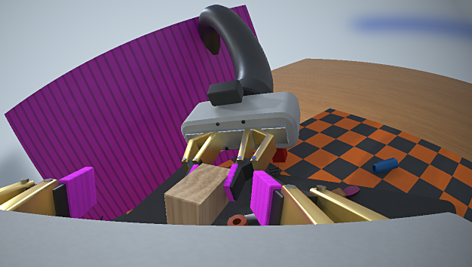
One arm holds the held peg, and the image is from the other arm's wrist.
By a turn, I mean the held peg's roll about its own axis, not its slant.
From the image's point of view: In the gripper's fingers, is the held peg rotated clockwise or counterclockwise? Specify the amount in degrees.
11.8° clockwise
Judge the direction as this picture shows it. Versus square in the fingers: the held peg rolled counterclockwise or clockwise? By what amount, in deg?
11.8° clockwise
